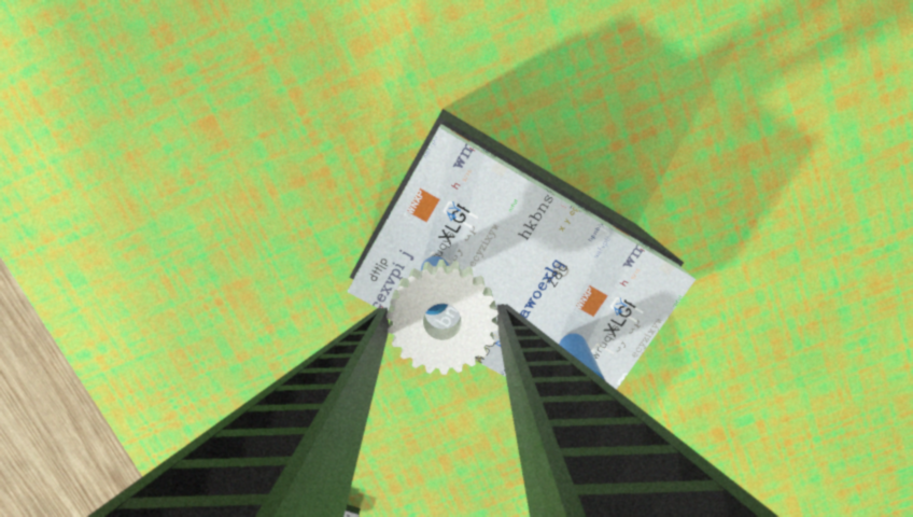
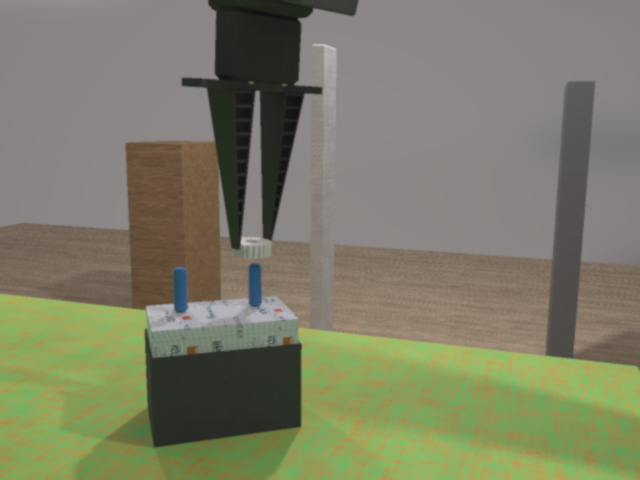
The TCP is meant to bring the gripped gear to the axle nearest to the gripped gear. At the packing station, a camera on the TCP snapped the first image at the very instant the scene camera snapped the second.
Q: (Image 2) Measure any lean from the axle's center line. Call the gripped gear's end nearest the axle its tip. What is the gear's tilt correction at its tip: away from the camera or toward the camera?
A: The tip needs 3° toward the camera.
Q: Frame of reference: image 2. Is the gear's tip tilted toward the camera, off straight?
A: No.
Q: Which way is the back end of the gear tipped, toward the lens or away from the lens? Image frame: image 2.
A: Toward the lens
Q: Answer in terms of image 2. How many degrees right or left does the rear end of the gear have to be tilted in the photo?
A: 3° left.
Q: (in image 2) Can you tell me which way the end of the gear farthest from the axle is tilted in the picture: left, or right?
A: Right
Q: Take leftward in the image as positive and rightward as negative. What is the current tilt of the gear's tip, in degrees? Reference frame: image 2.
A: 3°
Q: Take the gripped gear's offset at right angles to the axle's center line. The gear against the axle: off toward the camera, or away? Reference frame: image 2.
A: toward the camera
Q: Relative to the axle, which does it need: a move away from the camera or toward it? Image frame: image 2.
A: away
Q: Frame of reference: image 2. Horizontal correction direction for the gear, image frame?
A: right
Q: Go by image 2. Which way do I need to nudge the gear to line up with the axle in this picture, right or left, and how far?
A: Right, 2.6 mm
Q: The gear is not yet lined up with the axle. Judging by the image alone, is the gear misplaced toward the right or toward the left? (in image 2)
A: Toward the left
